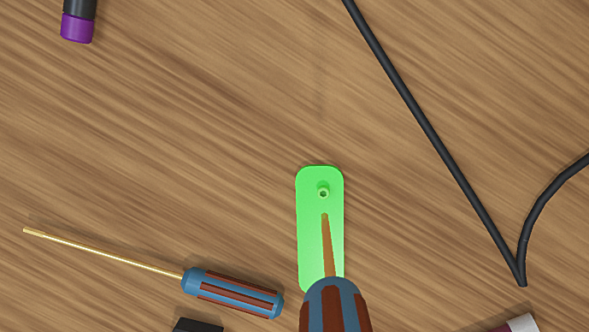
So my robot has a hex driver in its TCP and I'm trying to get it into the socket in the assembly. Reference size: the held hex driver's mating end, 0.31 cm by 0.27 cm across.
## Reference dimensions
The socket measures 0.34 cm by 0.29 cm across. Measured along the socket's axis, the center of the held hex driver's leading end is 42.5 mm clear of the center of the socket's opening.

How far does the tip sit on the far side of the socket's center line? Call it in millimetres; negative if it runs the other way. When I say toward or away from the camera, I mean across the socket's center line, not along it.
-4.5

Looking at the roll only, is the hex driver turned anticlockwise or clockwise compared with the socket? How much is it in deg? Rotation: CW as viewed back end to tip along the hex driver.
Hard to tell from this view: probably between 6.0 degrees clockwise and 32.0 degrees anticlockwise. I'd look again from closer, or from another side.

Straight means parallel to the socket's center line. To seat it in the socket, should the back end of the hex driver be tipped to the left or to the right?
left

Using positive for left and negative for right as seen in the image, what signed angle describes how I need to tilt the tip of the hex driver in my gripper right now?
-2.7°

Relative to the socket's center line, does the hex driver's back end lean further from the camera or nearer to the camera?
nearer

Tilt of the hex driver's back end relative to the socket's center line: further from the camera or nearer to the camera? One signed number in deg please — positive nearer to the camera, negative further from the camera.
5.9
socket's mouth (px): [323, 193]
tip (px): [324, 215]
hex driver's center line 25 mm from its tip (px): [326, 234]
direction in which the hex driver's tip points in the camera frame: [-0.06, -0.21, 0.98]
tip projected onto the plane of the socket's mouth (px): [327, 185]
